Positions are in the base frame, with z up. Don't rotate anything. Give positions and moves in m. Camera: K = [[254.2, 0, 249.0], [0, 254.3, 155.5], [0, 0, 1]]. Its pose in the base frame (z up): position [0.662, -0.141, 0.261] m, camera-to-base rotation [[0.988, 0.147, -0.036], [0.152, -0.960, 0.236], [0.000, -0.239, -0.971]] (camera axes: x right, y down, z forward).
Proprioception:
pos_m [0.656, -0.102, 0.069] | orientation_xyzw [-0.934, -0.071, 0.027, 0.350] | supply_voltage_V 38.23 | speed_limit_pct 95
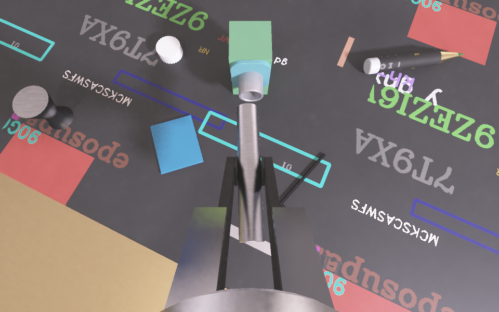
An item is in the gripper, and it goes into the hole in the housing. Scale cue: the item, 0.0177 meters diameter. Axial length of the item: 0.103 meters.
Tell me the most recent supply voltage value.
38.23 V

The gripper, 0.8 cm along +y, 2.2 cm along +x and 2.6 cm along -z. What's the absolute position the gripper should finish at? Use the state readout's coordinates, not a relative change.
[0.678, -0.094, 0.043]
